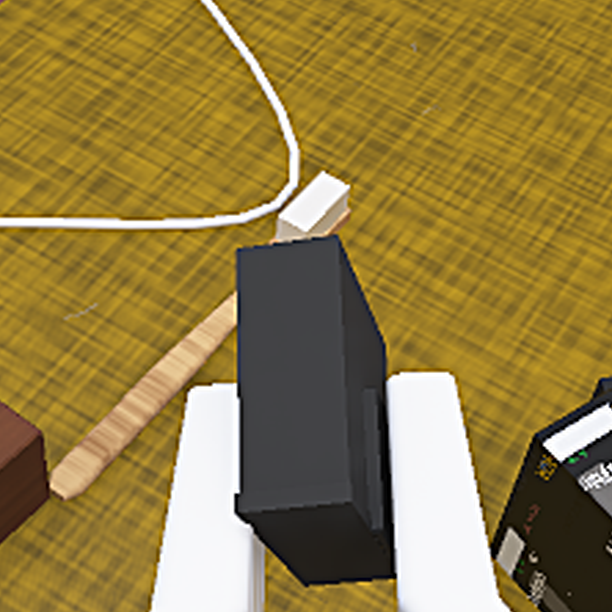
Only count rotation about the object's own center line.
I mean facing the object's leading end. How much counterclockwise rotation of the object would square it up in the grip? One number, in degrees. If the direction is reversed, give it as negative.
8.5
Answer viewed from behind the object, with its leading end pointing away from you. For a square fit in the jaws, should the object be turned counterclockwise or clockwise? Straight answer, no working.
clockwise
